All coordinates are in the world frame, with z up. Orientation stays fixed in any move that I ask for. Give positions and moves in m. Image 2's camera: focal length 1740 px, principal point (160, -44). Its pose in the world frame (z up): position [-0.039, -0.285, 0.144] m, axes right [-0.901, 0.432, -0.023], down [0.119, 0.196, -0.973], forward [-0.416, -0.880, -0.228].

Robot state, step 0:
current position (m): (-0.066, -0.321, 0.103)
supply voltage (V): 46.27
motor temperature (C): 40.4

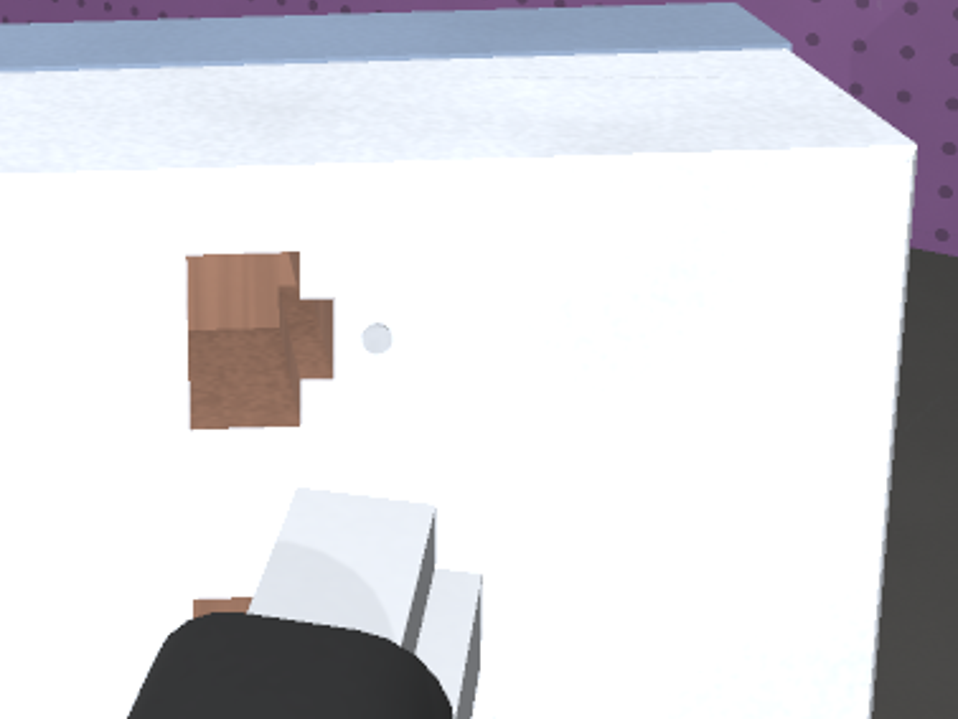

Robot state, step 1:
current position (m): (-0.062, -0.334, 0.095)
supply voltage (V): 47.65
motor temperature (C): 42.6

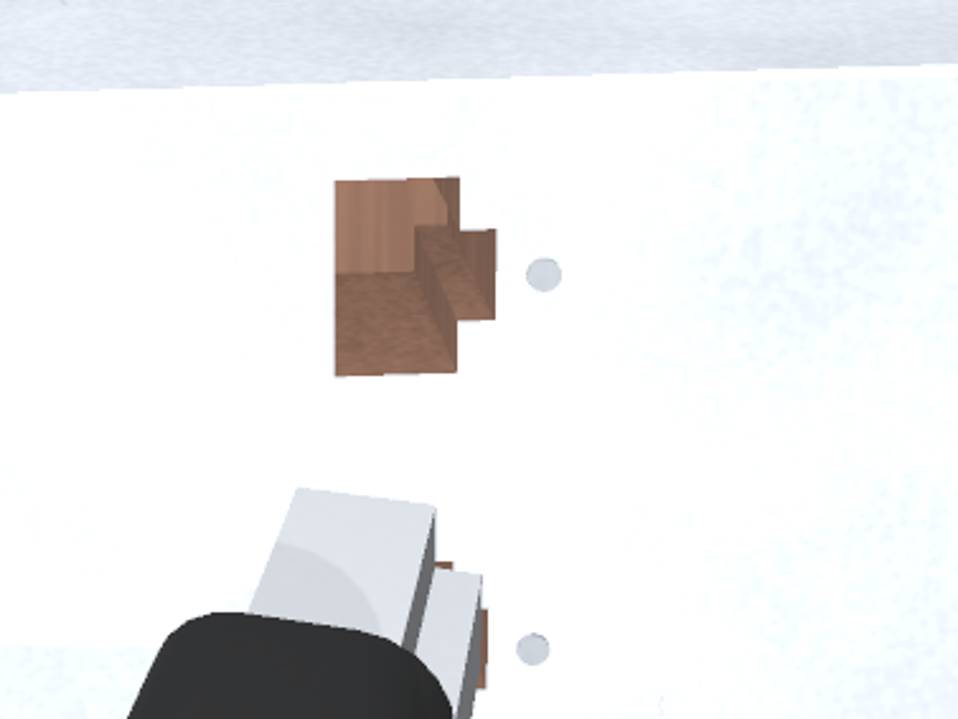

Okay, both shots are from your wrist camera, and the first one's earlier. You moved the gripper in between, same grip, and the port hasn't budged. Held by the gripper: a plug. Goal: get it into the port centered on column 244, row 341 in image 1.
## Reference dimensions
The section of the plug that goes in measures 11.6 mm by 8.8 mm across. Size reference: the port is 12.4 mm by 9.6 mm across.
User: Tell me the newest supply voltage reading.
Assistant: 47.65 V
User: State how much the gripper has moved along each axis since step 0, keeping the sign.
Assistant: (0.004, -0.013, -0.008)
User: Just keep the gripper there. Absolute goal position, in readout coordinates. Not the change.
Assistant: (-0.062, -0.334, 0.095)
